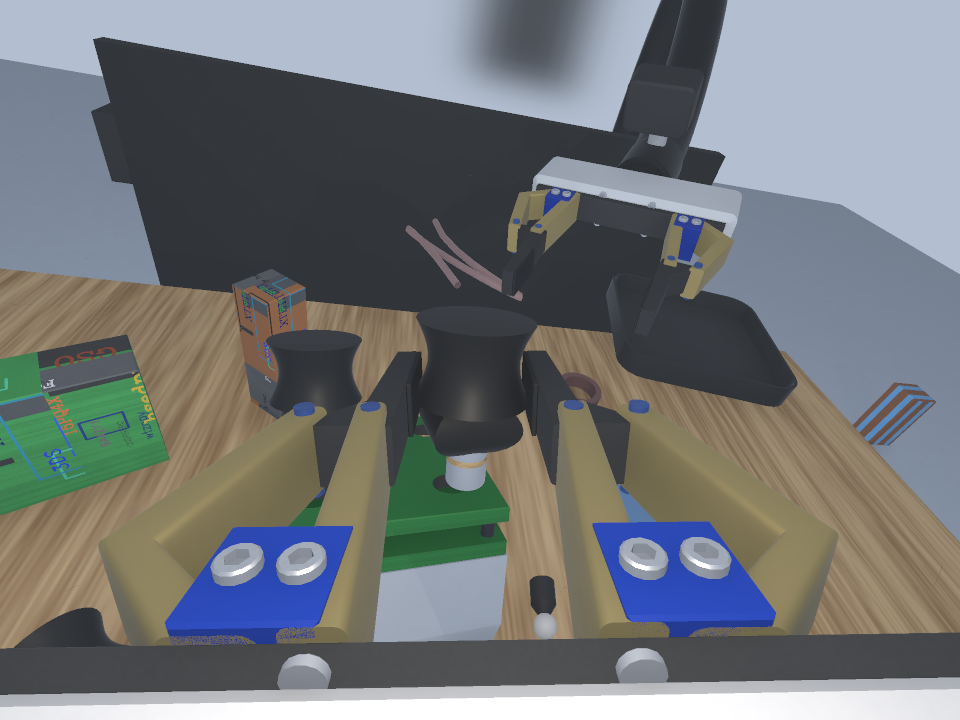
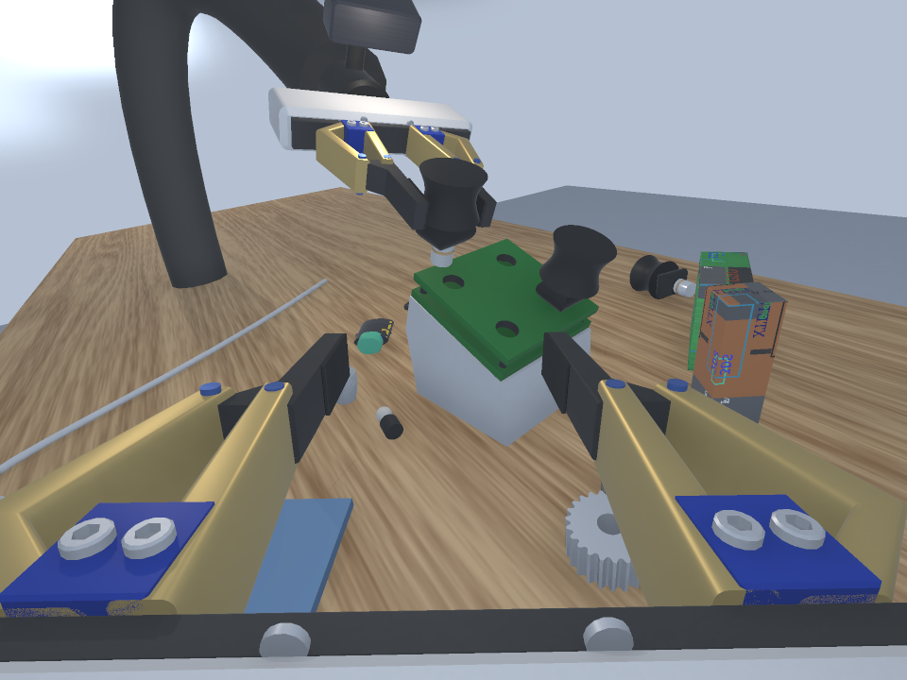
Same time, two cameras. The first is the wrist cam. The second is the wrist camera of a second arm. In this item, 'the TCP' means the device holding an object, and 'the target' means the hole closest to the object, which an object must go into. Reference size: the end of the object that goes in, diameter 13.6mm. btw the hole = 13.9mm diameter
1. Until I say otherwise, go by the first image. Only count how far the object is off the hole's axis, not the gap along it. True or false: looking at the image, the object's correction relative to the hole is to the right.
False
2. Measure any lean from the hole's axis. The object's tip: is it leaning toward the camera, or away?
away
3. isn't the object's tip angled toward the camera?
no
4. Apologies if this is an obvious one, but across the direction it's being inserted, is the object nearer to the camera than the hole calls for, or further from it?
nearer
